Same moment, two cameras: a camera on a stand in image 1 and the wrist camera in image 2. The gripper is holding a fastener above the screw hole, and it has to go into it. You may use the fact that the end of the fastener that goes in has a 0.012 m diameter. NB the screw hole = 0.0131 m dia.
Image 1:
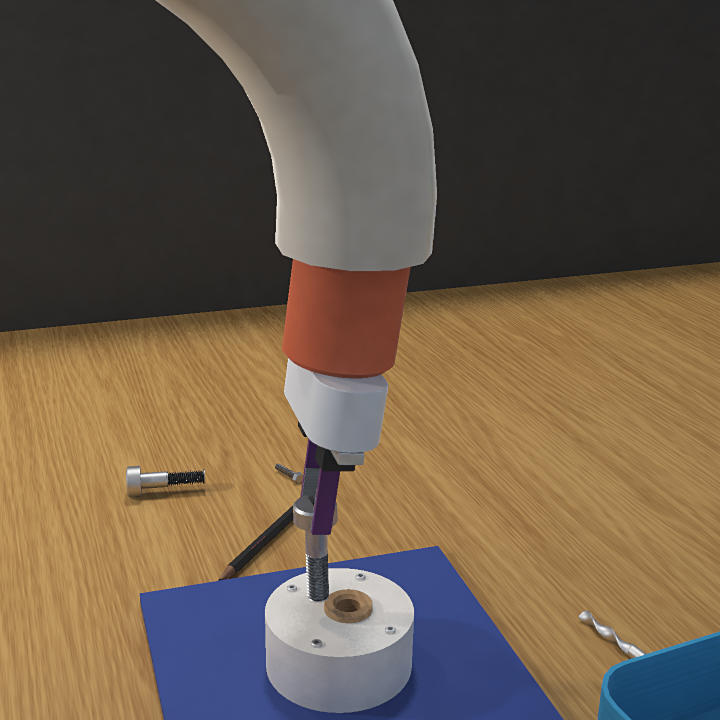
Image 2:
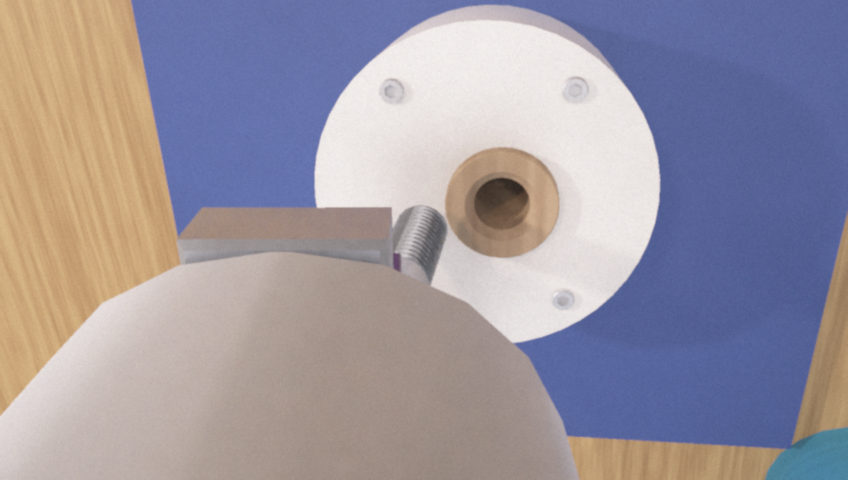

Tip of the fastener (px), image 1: (318, 596)
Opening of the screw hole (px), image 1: (348, 602)
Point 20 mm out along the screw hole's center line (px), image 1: (348, 571)
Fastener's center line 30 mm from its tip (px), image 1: (316, 548)
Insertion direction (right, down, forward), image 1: [-0.02, 0.93, 0.37]
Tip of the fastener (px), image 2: (421, 228)
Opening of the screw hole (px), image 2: (501, 207)
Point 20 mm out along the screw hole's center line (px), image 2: (499, 242)
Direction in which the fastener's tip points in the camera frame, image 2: [0.16, -0.39, 0.91]
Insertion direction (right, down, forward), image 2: [0.13, -0.41, 0.90]
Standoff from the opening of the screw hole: 8.6 mm
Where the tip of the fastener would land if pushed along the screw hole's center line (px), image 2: (426, 214)
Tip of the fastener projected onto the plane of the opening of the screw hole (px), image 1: (318, 610)
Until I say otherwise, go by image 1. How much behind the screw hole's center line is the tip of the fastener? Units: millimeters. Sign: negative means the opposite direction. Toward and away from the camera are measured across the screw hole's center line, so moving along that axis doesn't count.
-7.0
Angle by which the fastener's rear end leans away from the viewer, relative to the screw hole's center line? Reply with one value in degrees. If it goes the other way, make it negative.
0
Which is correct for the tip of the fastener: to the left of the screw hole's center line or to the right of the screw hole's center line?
Left
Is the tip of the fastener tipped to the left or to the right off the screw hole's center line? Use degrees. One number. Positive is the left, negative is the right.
-2
